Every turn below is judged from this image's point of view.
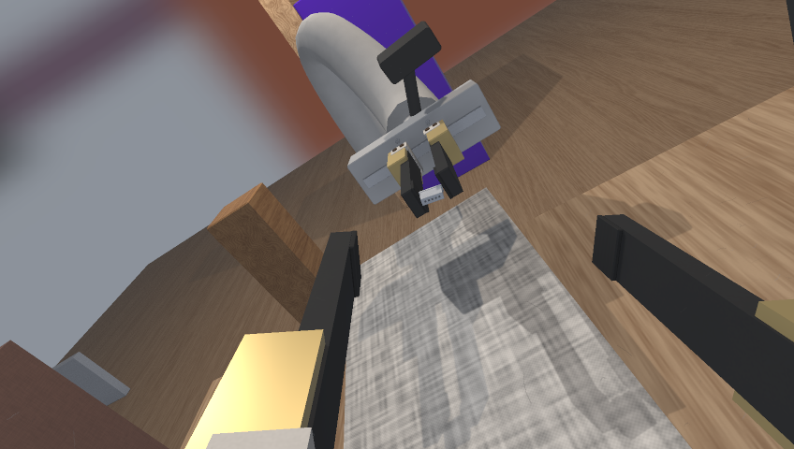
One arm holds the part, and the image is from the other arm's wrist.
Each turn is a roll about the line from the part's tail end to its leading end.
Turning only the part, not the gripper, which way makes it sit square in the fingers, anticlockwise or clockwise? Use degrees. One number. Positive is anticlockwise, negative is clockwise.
+12
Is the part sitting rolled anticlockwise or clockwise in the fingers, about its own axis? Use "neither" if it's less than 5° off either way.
clockwise
